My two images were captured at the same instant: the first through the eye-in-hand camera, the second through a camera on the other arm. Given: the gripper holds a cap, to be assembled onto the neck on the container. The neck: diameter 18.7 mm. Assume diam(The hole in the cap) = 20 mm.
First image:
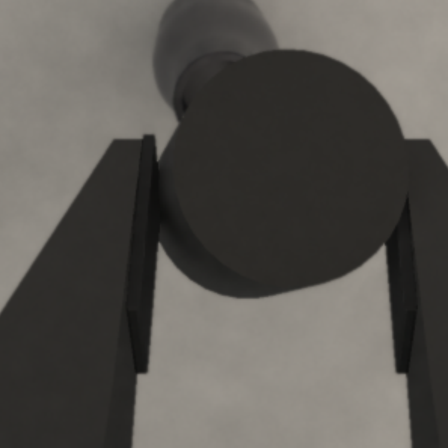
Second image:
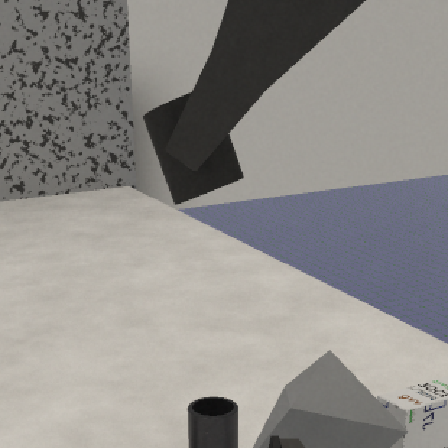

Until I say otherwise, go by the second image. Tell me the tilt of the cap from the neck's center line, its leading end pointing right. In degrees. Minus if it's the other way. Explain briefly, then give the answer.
Leading end at [209, 191]
30 mm back along its center line: [177, 102]
If it were straight, that would be at [208, 95]
The difference has a component of 31.0 px left
At about 3.16 px/mm, that's 31.0 / 3.16 = 9.8 mm
Its back end leans asin(9.8 / 30) = 19° that way, so its leading end points right
So: 19
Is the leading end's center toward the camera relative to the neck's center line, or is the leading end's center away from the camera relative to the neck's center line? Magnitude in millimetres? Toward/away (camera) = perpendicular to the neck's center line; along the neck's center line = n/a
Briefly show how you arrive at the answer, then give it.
Leading end at [209, 191], neck at [212, 406]
Gap along the axis ≈ 78.1 mm
Pushed straight on, it lands at [211, 405]
Its miss has a component of 1.0 px away from the camera
Scale that way ≈ 1.15 px/mm
Offset = 1.0 / 1.15 = 0.9 mm
So: 0.9 mm away
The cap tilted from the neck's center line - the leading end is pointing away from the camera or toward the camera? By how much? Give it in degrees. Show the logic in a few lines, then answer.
If it were straight, the cap would be seen about 79° from end-on
It's seen about 89° from end-on
Its back end leans 89 - 79 = 10° away from the camera, so its leading end points toward the camera
So: 10 deg toward
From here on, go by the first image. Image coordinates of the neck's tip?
[223, 101]
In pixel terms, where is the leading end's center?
[247, 200]
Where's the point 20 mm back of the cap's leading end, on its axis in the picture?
[275, 179]
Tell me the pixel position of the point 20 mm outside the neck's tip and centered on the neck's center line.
[226, 120]
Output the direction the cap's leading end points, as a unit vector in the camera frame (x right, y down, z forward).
[-0.17, 0.20, 0.96]
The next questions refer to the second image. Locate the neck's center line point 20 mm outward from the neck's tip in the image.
[212, 356]
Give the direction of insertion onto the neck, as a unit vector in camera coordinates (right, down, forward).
[0.07, 0.91, 0.42]
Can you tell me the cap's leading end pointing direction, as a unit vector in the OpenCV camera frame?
[0.37, 0.91, 0.20]
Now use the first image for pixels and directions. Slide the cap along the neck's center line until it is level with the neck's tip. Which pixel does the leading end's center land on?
[227, 98]
